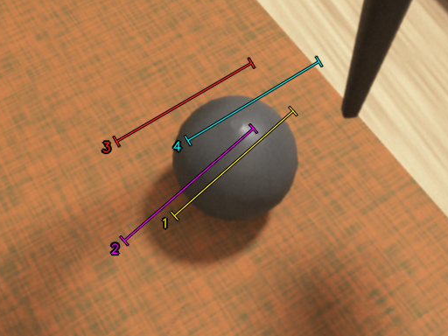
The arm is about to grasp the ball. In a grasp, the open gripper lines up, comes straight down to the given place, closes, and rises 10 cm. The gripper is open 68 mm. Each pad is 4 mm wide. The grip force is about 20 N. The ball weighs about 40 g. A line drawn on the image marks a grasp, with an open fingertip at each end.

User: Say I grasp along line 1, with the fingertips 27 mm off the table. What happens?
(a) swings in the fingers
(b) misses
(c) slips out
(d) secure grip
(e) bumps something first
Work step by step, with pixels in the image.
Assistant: Open fingertips: (174, 215) and (293, 111)
Way in: clear.
The fingers overlap it by 24 mm from their tips.
Width at the pads: 50 mm
Once gripped, the pads press on it about 15° from head-on.
Weight: about 40 g
Center of mass: (235, 158), 2 mm horizontally from the middle of where it's gripped
The pads can hold that.
Answer: d
